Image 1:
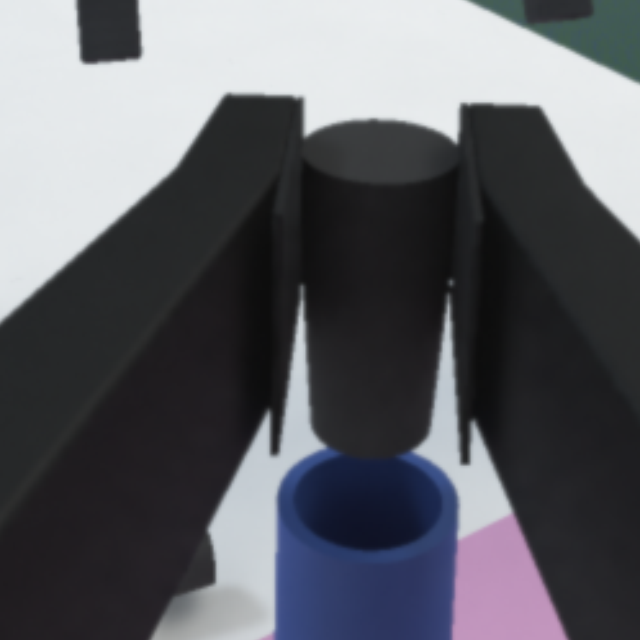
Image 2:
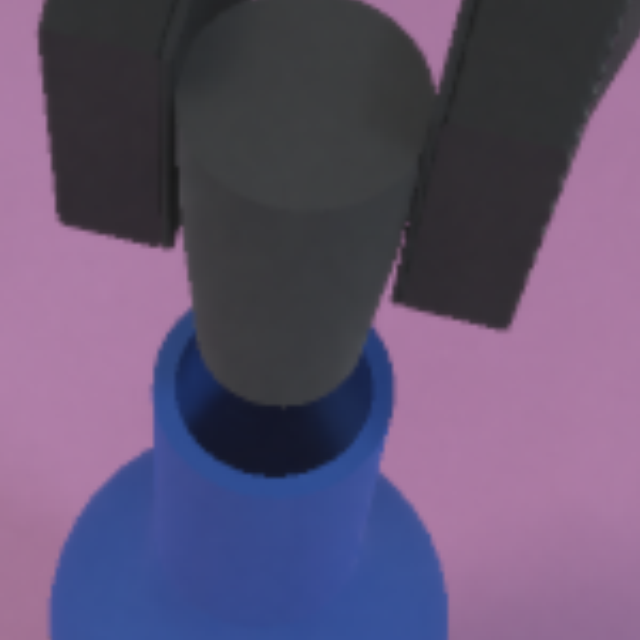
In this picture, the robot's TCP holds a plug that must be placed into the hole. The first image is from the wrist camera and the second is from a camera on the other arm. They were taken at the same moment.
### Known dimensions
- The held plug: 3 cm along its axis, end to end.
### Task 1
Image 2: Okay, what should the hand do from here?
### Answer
It's lined up and straight, so guide it straight in.
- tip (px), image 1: (370, 421)
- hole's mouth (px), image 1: (367, 499)
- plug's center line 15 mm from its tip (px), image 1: (375, 288)
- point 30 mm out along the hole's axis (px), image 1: (377, 235)
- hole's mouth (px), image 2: (273, 385)
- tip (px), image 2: (280, 330)
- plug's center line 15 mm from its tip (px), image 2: (291, 225)
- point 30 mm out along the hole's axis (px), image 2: (296, 181)
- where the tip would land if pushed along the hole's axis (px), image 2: (274, 384)
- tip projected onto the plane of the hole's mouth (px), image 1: (367, 499)
